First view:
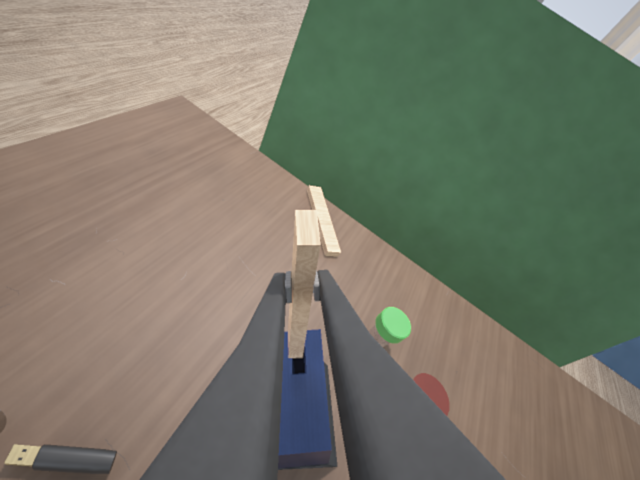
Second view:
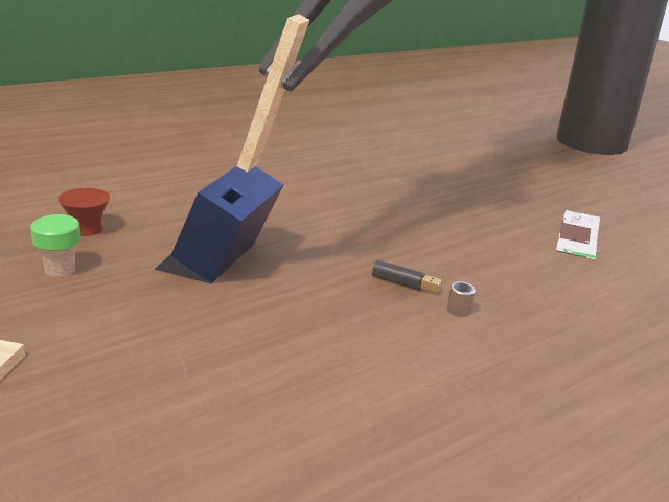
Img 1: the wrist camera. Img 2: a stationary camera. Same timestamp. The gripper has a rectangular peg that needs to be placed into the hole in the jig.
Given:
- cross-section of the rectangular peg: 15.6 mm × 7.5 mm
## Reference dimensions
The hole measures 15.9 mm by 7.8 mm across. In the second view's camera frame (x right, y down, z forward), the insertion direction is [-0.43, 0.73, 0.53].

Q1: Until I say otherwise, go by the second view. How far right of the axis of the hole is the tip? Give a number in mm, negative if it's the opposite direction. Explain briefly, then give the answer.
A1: Tip at [247, 165], hole at [232, 195]
Gap along the axis ≈ 25.0 mm
Pushed straight in, it lands at [233, 196]
Its miss has a component of 1.2 px right
Scale that way ≈ 1.57 px/mm
Offset = 1.2 / 1.57 = 0.8 mm
=> 0.8
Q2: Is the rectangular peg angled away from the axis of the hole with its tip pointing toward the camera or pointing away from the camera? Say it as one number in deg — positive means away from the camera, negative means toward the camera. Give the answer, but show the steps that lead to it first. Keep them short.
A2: Tip at [247, 165]
50 mm back along its center line: [272, 94]
If it were straight, that would be at [279, 97]
The difference has a component of 0.8 px away from the camera
At about 0.68 px/mm, that's 0.8 / 0.68 = 1.2 mm
Its back end leans asin(1.2 / 50) = 1° that way, so its tip points toward the camera
=> -1
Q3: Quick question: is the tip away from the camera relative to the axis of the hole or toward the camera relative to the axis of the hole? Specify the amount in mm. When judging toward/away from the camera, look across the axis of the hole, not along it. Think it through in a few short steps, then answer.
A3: The second view: tip at [247, 165], hole at [232, 195]
The first view: tip at [294, 343], hole at [298, 359]
Let g be the gap along the axis, d the offset away from the second view's camera, and s the offset to the right in the second view
s ≈ 0.8 mm
In the second view it looks 21.2 mm out along the axis: 0.85 g + 0.52 d = 21.2
In the first view it looks 8.6 mm out along the axis: 0.35 g - 0.92 d - 0.19 s = 8.6
Solving: g = 25.0 mm, d = 0.0 mm
=> 0.0 mm
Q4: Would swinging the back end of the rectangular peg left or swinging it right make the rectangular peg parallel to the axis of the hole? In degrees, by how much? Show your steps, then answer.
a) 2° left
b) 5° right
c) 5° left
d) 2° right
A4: Tip at [247, 165]
50 mm back along its center line: [272, 94]
If it were straight, that would be at [279, 97]
The difference has a component of 7.5 px left
At about 1.72 px/mm, that's 7.5 / 1.72 = 4.4 mm
Its back end leans asin(4.4 / 50) = 5° that way, so its tip points right
=> b
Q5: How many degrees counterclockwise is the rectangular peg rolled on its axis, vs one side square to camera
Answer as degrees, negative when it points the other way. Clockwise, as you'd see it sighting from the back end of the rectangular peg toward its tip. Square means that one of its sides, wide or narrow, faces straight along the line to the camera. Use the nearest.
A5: -18
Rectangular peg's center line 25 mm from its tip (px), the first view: [297, 323]
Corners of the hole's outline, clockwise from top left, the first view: [291, 347], [303, 346], [305, 372], [292, 373]
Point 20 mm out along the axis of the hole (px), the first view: [296, 347]
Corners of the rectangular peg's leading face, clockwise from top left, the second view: [236, 166], [247, 158], [258, 164], [247, 172]
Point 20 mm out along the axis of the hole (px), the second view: [243, 170]
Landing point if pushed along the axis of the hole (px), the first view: [296, 360]
